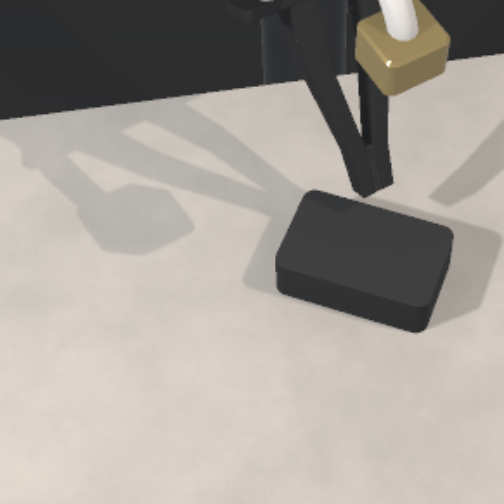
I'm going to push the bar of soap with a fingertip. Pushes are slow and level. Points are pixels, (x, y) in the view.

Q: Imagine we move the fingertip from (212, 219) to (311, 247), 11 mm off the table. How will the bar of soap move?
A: It slides along with almost no turn.
